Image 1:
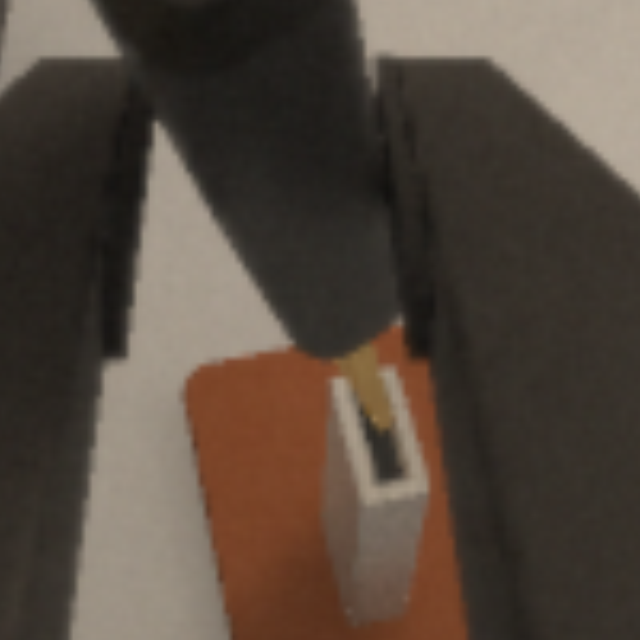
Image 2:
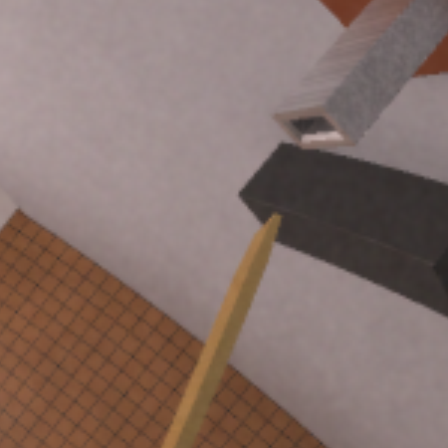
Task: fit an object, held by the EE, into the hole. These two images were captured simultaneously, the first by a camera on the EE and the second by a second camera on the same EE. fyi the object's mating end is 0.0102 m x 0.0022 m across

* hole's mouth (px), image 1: (379, 433)
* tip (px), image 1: (362, 389)
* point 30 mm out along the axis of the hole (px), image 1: (394, 314)
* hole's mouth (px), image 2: (311, 129)
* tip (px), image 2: (267, 225)
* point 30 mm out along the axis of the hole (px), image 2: (200, 262)
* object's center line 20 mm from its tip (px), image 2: (222, 336)
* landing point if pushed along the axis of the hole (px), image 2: (334, 144)
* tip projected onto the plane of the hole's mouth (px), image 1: (354, 459)
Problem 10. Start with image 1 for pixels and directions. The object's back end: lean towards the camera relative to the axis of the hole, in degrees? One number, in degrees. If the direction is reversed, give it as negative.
+18
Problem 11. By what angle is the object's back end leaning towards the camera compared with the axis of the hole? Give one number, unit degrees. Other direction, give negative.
+18
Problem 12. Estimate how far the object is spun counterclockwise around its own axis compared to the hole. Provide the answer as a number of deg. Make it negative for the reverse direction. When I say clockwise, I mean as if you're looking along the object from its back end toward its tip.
+19
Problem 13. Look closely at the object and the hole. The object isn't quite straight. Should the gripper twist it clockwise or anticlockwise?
clockwise
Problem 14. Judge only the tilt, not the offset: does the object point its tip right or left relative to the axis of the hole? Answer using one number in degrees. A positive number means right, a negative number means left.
+4
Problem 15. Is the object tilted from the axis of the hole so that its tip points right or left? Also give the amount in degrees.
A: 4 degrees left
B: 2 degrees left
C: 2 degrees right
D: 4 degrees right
D
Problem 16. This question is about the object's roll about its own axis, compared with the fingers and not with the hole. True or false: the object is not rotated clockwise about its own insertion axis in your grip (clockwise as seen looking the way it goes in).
True
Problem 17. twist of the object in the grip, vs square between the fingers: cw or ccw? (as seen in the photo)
ccw
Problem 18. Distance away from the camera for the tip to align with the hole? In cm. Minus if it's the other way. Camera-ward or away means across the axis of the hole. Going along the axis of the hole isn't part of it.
+0.4
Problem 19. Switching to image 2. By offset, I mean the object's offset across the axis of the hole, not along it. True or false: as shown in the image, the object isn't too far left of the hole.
True
